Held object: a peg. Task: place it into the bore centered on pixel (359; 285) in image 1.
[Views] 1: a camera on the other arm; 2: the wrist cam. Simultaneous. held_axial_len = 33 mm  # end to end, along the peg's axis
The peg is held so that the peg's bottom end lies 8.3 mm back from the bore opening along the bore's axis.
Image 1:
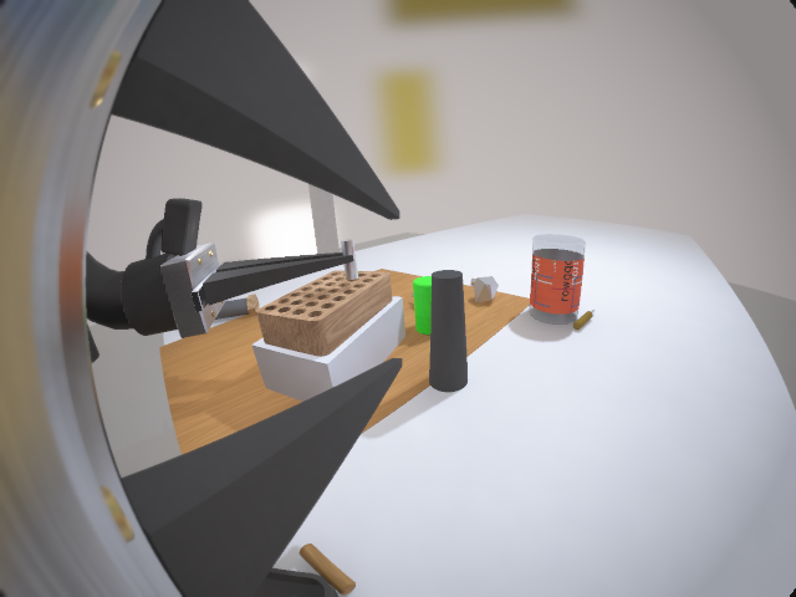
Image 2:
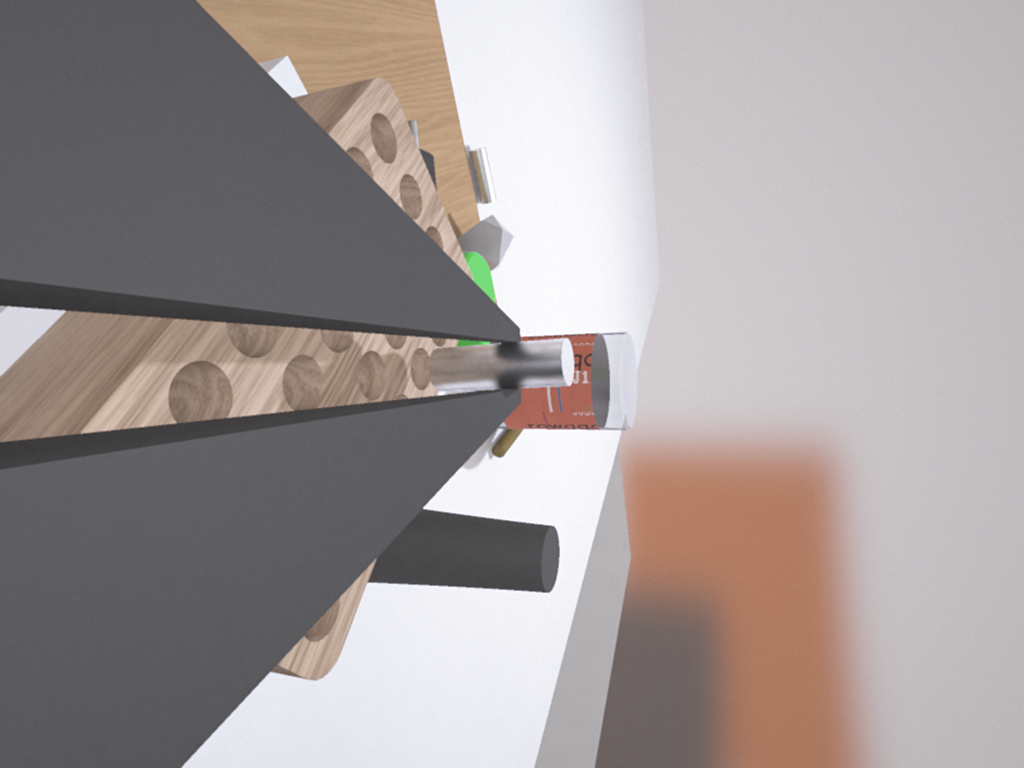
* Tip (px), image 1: (352, 278)
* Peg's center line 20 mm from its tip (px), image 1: (349, 255)
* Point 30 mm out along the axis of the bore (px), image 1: (355, 252)
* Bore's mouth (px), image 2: (421, 369)
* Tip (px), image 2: (439, 369)
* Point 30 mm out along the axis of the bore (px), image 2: (528, 365)
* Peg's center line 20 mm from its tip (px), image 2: (514, 365)
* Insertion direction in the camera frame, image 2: [-0.94, 0.02, 0.34]
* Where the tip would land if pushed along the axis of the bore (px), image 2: (410, 370)
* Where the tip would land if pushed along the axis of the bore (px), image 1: (353, 287)
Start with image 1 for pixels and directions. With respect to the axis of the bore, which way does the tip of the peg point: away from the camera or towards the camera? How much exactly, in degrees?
1.7° towards
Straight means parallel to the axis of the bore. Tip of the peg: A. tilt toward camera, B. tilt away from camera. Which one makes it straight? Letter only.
B
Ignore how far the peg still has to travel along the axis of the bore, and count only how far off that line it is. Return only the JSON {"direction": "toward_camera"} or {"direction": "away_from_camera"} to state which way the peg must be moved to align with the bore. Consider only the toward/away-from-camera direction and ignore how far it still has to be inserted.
{"direction": "away_from_camera"}
